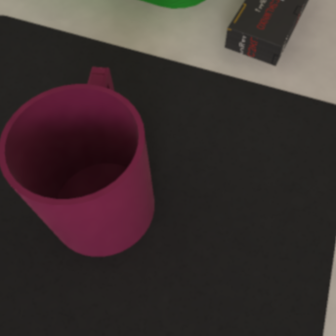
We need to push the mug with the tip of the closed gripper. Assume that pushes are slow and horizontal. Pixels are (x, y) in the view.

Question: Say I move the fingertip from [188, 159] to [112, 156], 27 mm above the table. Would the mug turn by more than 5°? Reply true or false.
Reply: true
